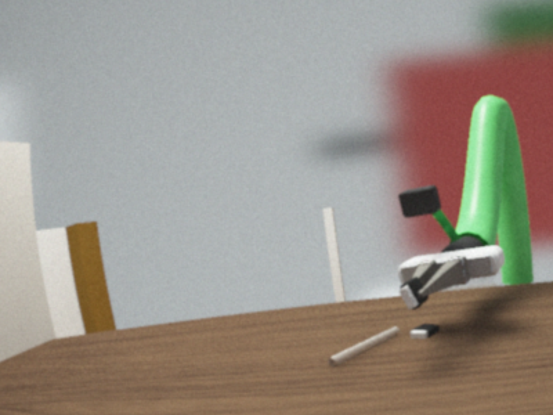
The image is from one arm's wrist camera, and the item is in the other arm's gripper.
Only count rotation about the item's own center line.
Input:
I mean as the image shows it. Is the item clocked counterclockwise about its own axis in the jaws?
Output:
yes
